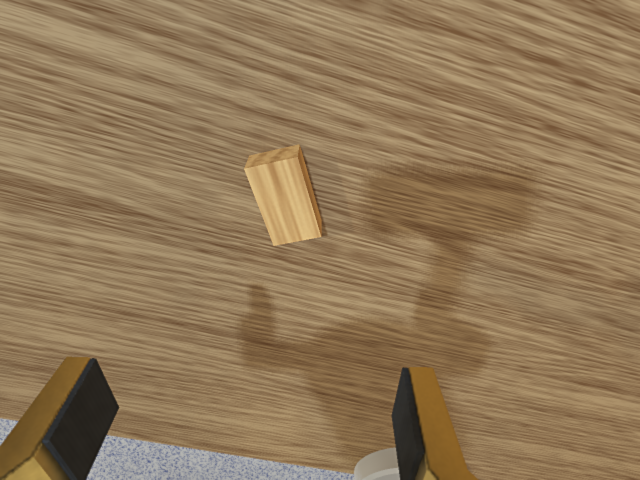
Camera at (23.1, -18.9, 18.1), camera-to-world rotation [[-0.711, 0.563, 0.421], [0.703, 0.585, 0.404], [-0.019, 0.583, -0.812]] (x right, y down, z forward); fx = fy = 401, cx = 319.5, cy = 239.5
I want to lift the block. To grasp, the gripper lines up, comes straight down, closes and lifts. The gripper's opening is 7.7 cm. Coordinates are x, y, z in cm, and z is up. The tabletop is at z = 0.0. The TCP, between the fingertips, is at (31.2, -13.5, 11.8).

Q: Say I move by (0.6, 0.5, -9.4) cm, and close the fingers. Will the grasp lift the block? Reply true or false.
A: false

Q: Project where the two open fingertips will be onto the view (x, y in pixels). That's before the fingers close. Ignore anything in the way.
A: (201, 217) and (365, 222)

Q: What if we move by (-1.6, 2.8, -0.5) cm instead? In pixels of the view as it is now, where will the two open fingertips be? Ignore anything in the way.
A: (231, 387) and (496, 395)

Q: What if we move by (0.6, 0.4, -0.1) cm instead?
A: (112, 395) and (388, 403)

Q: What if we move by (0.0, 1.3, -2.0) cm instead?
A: (173, 345) and (412, 352)
